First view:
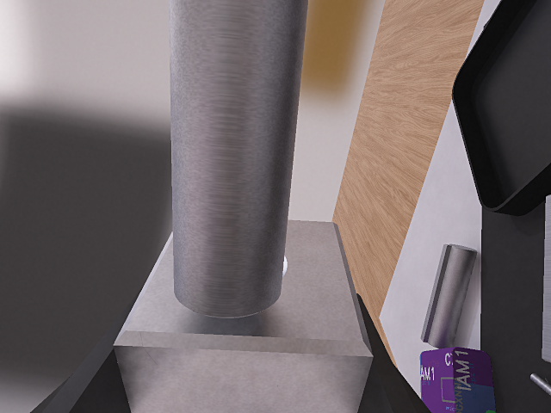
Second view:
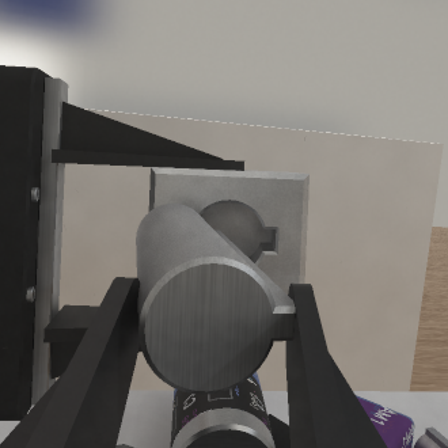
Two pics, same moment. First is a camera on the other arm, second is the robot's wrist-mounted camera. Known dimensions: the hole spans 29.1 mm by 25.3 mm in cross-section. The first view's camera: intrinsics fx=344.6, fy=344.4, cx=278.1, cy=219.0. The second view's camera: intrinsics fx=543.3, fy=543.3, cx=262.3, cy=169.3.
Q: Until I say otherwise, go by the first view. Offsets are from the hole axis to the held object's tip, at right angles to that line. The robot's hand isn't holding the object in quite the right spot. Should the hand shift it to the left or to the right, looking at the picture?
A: It should shift it to the right.
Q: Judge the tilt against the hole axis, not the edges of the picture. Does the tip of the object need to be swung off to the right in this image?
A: Yes.
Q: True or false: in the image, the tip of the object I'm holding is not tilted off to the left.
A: False
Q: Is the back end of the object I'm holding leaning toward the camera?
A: No.
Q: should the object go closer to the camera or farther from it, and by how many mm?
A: farther from the camera, 18.5 mm
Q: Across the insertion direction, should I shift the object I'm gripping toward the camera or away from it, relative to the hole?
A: I should shift it away from the camera.
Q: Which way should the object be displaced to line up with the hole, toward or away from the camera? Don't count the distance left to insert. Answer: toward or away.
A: away
